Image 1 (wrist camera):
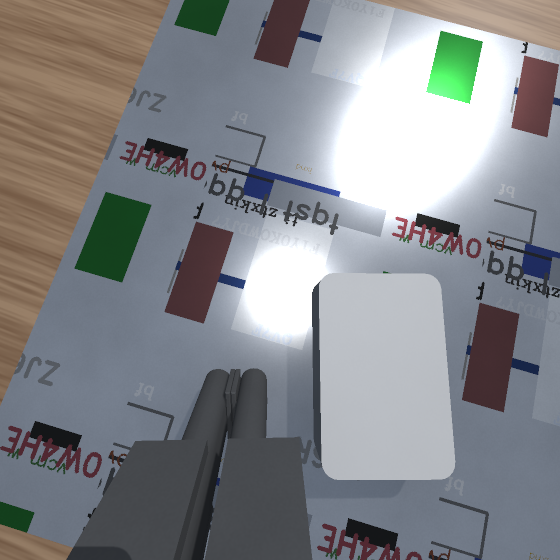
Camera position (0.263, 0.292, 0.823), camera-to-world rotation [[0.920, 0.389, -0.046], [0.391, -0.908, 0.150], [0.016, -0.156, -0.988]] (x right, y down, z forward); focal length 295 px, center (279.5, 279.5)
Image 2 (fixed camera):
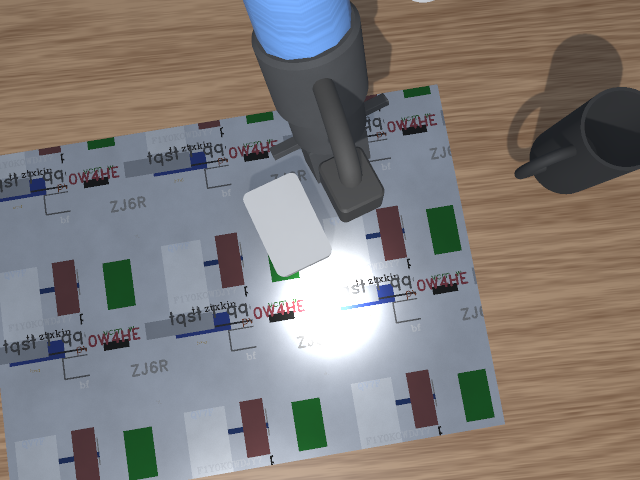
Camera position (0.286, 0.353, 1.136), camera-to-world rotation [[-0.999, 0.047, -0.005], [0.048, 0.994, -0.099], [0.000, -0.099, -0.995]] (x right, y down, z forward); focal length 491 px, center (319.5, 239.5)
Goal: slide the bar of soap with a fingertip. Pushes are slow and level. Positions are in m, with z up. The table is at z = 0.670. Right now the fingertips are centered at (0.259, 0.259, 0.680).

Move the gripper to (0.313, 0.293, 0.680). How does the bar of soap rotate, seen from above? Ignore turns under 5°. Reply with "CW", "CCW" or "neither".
neither

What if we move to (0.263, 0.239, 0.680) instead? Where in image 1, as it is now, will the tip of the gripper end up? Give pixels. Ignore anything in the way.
(227, 436)

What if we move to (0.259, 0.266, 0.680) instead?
(243, 374)
